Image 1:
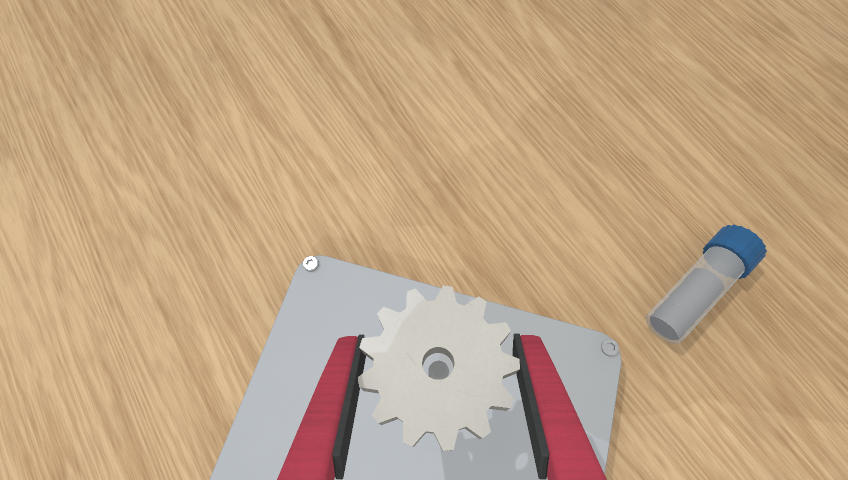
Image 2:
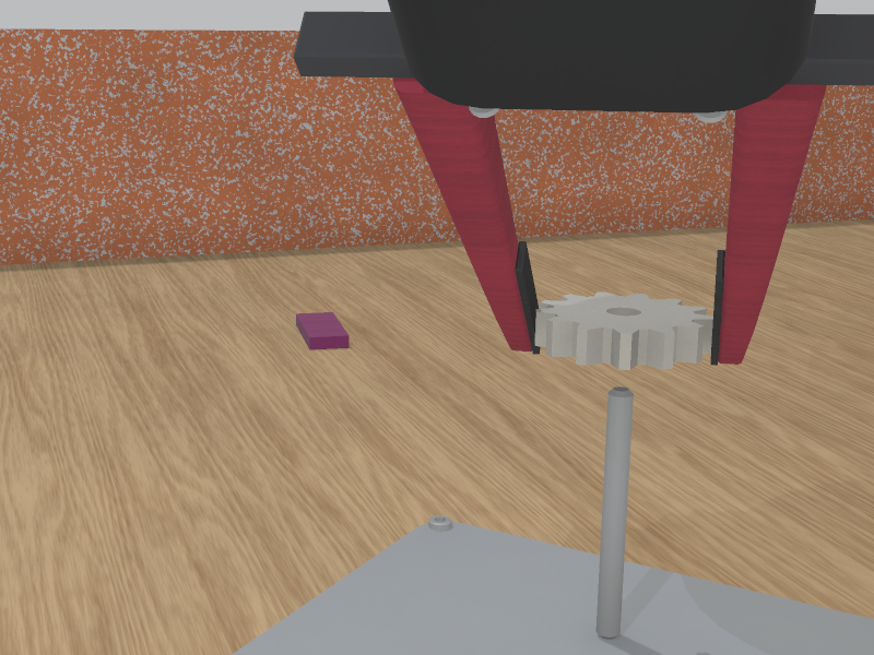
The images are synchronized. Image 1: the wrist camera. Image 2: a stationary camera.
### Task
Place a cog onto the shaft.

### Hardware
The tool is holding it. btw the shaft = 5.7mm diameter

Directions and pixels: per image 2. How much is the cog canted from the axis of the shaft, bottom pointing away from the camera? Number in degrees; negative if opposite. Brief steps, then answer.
If it were straight, the cog would be seen about 75° from end-on
It's seen about 75° from end-on
Its top leans 75 - 75 = 0°
So: 0
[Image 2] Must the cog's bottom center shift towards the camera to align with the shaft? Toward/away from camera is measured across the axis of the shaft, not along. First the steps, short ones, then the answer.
Bottom at (621, 345), shaft at (621, 389)
Gap along the axis ≈ 10.4 mm
Pushed straight on, it lands at (619, 390)
Its miss has a component of 1.3 px towards the camera
Scale that way ≈ 1.29 px/mm
Offset = 1.3 / 1.29 = 1.0 mm
So: no
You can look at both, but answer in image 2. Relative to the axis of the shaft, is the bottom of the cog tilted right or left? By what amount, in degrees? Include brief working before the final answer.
Bottom at (621, 345)
10 mm back along its center line: (624, 302)
If it were straight, that would be at (624, 302)
The difference has a component of 0.0 px left
At about 4.56 px/mm, that's 0.0 / 4.56 = 0.0 mm
Its top leans asin(0.0 / 10) = 0° that way
So: 0°
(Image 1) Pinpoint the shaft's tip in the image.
(438, 370)
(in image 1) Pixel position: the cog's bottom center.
(438, 368)
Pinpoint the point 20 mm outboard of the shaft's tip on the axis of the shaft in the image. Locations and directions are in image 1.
(439, 357)
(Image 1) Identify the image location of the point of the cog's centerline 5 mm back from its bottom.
(438, 365)
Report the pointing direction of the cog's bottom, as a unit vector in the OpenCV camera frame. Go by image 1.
[0.02, 0.39, 0.92]
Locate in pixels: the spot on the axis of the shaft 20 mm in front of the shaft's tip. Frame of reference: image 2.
(625, 303)
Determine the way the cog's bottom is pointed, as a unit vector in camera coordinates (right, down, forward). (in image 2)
[-0.01, 0.97, 0.25]
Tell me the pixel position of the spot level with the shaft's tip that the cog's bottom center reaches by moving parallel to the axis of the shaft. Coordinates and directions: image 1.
(437, 374)
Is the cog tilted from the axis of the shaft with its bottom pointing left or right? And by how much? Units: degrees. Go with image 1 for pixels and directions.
0°
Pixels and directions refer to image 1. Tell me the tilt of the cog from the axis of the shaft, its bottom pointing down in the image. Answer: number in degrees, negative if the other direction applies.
0
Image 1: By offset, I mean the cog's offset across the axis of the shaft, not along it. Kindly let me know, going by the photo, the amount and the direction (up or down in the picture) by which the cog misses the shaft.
Down, 1.0 mm
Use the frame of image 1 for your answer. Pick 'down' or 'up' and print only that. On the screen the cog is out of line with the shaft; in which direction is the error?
down
